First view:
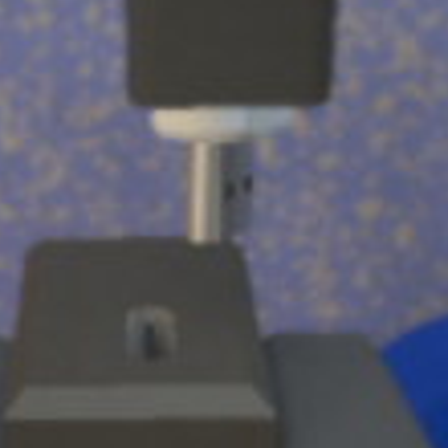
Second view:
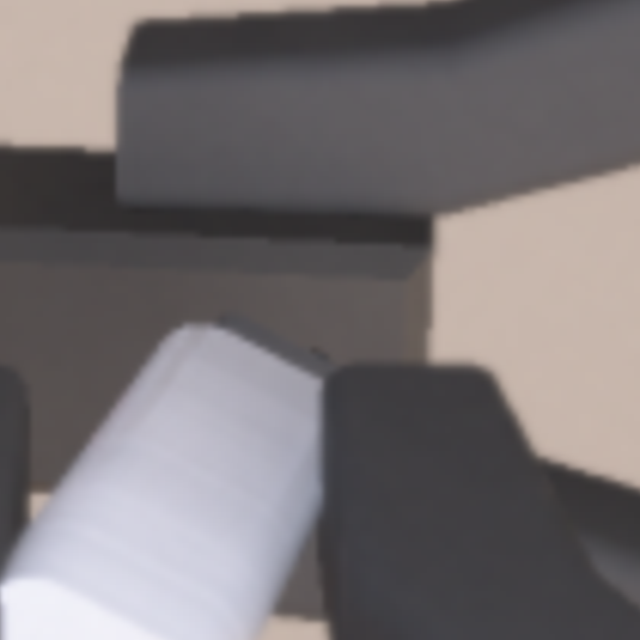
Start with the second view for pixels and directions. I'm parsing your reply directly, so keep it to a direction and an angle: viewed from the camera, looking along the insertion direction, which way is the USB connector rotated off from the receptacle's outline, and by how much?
clockwise 23.6°
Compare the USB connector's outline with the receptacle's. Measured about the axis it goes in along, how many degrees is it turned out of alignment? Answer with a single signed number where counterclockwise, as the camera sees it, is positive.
-23.6 degrees
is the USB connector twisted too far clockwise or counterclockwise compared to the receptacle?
clockwise
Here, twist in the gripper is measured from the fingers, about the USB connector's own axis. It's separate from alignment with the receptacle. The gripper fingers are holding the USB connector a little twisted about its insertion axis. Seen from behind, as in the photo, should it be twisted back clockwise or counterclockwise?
Counterclockwise
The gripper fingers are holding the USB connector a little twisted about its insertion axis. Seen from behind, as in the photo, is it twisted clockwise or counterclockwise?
Clockwise
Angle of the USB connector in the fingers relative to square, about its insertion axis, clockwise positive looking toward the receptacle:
+23.9°
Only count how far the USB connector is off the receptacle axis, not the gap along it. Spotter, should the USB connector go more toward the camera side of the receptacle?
No
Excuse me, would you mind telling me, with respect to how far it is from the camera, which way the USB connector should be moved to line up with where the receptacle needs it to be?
Farther from the camera
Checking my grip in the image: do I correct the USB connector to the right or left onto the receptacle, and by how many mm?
Left, 1.1 mm
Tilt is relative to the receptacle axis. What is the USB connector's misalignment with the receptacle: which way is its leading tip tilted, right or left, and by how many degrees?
Right, 9.2 degrees
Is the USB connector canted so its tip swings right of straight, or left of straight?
Right
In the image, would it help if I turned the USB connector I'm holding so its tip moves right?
No
